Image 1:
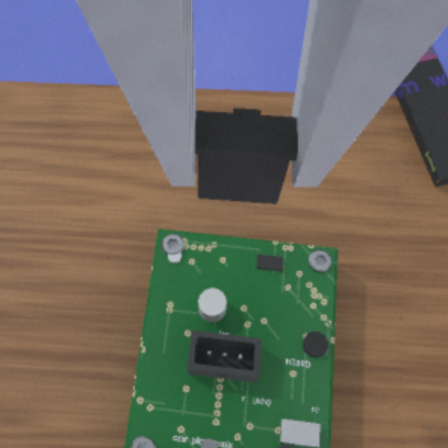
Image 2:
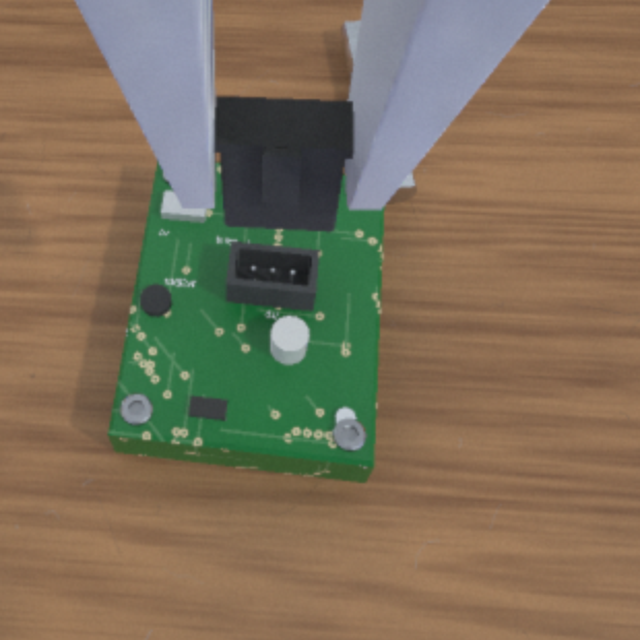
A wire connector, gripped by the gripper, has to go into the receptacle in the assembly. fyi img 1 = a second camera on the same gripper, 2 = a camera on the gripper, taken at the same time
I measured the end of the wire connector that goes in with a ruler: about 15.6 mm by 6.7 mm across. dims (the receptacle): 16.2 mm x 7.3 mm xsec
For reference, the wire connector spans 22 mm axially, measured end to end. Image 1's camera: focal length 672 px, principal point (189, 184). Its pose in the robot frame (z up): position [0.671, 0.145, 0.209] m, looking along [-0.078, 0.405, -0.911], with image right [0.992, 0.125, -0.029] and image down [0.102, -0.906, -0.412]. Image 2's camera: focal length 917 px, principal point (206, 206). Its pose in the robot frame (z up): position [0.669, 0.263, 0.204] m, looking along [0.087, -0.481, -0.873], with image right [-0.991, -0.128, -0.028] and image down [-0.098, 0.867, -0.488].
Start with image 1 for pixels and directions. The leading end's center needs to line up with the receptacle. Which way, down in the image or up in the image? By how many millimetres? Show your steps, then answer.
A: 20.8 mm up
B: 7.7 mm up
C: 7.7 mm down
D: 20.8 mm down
Leading end at (238, 186), receptacle at (224, 353)
Gap along the axis ≈ 62.9 mm
Pushed straight in, it lands at (229, 278)
Its miss has a component of 75.4 px up in the image
Scale that way ≈ 3.62 px/mm
Offset = 75.4 / 3.62 = 20.8 mm
Final answer: D

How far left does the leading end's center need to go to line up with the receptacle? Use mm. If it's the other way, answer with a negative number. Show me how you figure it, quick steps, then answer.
Leading end at (238, 186), receptacle at (224, 353)
Gap along the axis ≈ 62.9 mm
Pushed straight in, it lands at (229, 278)
Its miss has a component of 6.8 px right
Scale that way ≈ 3.65 px/mm
Offset = 6.8 / 3.65 = 1.9 mm
Final answer: 1.9

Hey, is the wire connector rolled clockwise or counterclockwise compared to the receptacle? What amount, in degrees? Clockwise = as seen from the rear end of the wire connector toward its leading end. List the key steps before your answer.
Across its leading end, its midline runs from (198, 183) to (278, 189)
Matched to the receptacle, that would run from (198, 181) to (278, 190)
So it's rolled about 3° counterclockwise
Final answer: 3 deg counterclockwise

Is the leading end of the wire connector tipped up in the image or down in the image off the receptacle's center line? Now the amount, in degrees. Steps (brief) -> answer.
Leading end at (238, 186)
20 mm back along its center line: (245, 138)
If it were straight, that would be at (242, 137)
The difference has a component of 0.5 px down in the image
At about 5.26 px/mm, that's 0.5 / 5.26 = 0.1 mm
Its rear end leans asin(0.1 / 20) = 0° that way
Final answer: 0 deg

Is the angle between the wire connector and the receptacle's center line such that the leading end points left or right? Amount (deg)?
1 deg left
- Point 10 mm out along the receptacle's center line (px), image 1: (225, 346)
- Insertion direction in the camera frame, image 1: [0.03, 0.41, 0.91]
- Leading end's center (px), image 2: (280, 209)
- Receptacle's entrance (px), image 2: (273, 266)
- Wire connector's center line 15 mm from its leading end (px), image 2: (282, 152)
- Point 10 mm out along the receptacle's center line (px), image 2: (274, 245)
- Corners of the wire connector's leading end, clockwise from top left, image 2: (227, 186), (335, 192), (334, 233), (224, 227)
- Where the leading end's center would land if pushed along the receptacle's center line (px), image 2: (267, 359)
